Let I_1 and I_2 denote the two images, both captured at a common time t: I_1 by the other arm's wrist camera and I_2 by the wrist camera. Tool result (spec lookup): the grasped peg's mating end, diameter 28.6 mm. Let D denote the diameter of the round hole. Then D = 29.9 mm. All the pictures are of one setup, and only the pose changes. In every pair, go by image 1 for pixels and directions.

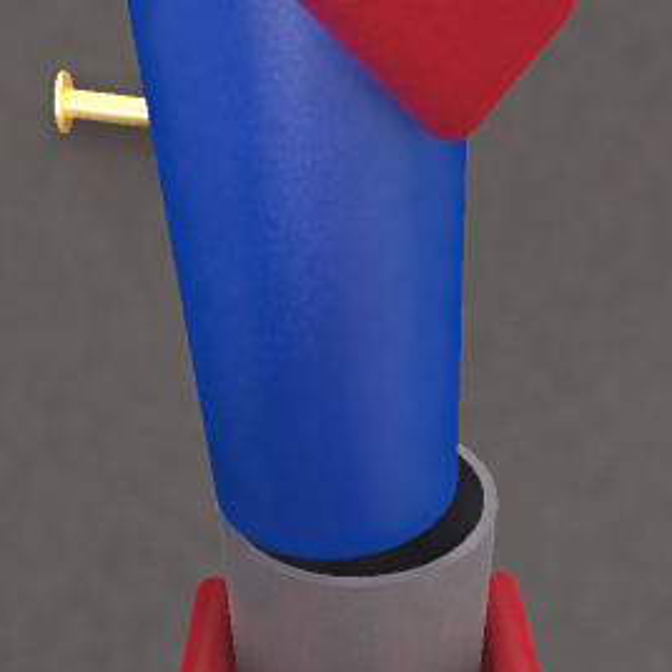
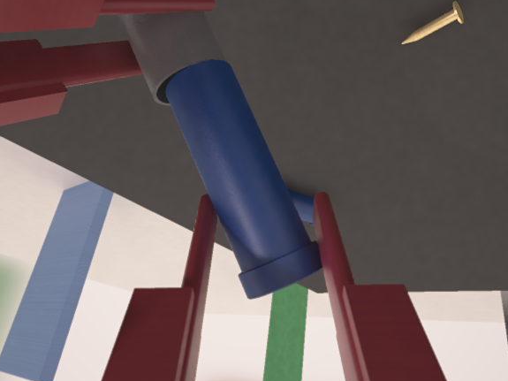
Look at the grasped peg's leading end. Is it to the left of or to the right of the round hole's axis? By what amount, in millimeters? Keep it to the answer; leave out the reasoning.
2.4 mm left
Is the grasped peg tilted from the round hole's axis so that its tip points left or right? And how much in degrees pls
2° right
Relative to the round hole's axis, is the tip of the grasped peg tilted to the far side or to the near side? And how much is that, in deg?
2° to the far side
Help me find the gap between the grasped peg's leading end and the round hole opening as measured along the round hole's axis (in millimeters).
0.9

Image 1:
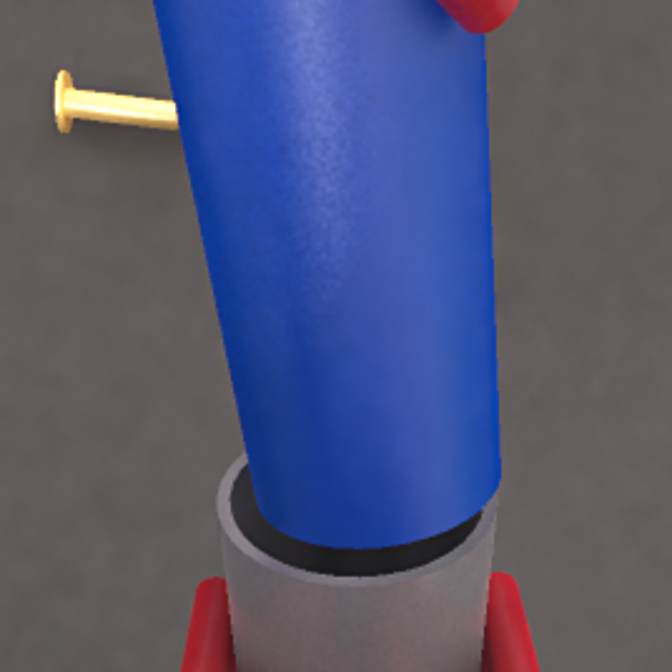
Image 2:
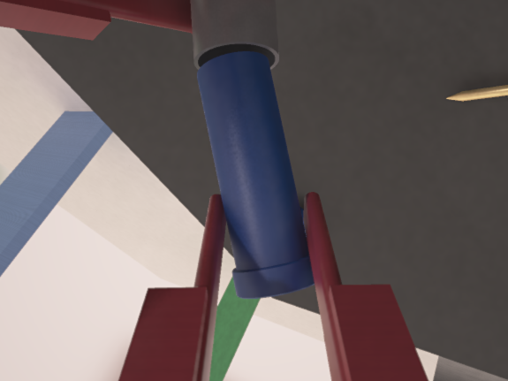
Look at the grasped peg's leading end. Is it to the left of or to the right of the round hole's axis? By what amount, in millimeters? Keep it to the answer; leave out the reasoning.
2.4 mm right
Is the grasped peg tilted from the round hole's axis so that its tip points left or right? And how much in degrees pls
6° right
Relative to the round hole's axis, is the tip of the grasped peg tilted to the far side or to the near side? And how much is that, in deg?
5° to the near side
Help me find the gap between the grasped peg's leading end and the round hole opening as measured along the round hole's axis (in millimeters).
2.2

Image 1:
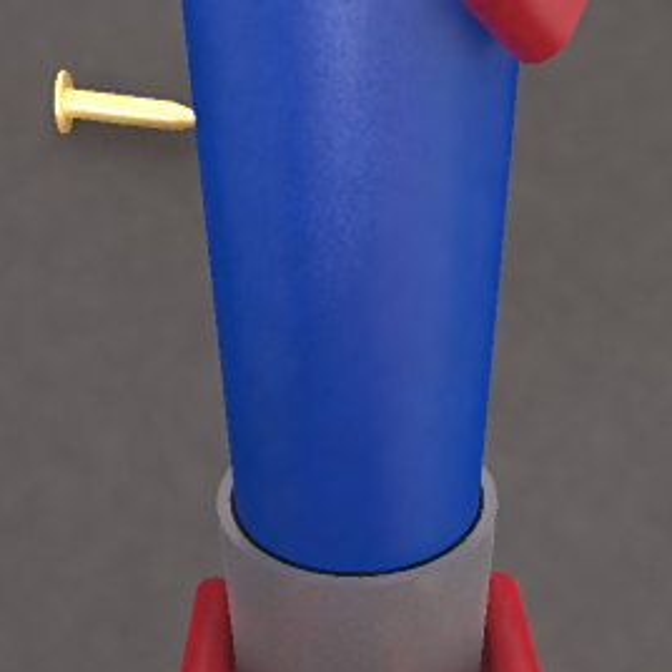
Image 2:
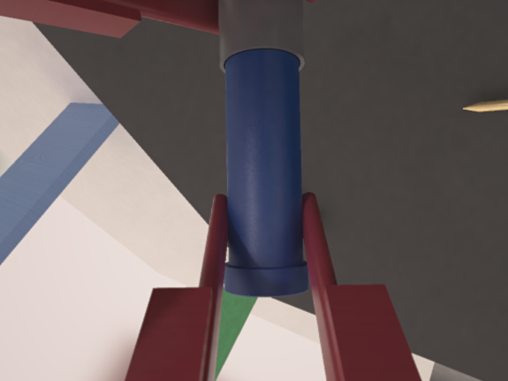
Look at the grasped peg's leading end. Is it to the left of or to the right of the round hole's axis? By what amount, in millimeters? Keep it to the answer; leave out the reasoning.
0.0 mm
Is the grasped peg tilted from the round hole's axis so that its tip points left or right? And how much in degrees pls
0°
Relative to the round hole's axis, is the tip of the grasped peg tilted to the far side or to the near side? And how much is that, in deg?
0°
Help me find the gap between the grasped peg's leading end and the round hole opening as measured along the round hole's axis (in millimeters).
0.2

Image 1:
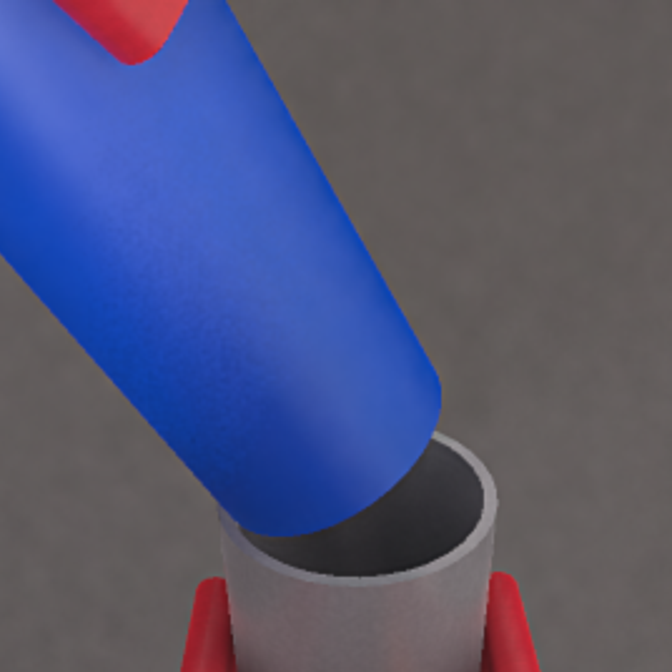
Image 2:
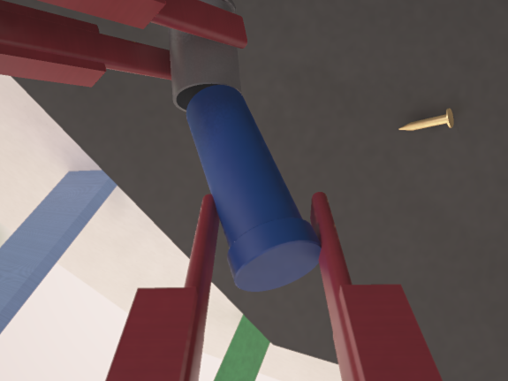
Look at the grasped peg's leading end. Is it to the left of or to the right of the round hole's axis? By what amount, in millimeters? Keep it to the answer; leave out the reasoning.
3.4 mm left
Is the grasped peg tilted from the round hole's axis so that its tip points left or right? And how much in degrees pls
27° right
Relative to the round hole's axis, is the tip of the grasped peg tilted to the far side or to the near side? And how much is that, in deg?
8° to the far side
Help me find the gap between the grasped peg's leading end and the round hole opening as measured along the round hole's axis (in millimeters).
6.8
